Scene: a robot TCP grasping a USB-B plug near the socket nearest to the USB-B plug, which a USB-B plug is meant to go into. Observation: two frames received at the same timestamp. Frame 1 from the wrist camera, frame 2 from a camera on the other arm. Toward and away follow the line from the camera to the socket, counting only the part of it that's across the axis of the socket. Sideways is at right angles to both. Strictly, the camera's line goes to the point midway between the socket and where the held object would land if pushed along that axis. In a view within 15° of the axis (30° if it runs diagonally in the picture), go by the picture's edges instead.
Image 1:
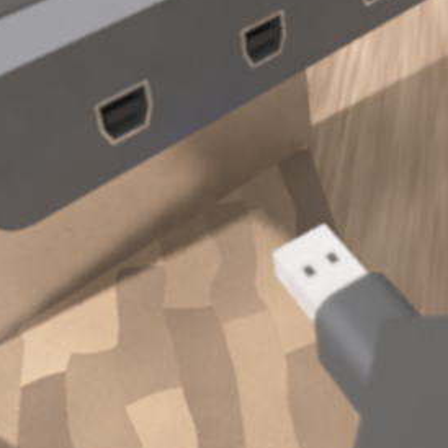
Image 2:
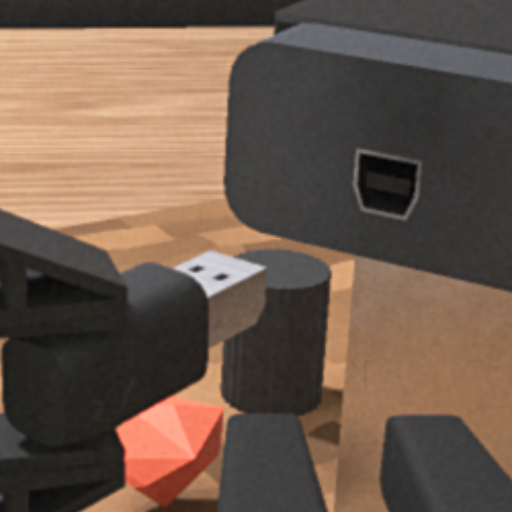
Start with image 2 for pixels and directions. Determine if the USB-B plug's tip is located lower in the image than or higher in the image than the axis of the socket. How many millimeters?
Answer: 0.0 mm
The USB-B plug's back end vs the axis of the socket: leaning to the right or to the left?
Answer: Left
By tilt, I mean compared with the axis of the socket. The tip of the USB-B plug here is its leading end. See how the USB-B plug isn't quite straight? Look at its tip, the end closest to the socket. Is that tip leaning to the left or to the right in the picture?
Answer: Right
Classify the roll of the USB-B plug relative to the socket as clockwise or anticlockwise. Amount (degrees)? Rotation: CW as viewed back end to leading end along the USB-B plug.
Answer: 1° anticlockwise
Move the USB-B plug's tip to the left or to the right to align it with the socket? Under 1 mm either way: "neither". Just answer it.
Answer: neither
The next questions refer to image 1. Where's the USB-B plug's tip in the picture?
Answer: (300, 255)
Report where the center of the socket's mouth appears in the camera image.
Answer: (125, 114)
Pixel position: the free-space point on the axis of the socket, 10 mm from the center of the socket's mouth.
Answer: (160, 141)
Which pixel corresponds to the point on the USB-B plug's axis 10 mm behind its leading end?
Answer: (340, 305)
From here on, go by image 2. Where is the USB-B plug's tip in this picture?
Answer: (238, 287)
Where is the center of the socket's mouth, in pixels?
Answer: (386, 185)
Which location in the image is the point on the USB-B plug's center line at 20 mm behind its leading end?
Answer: (125, 344)
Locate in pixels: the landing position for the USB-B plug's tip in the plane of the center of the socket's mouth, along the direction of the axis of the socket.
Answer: (385, 185)
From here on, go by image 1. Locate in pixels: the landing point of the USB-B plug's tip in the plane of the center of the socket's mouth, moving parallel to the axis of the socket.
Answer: (125, 114)
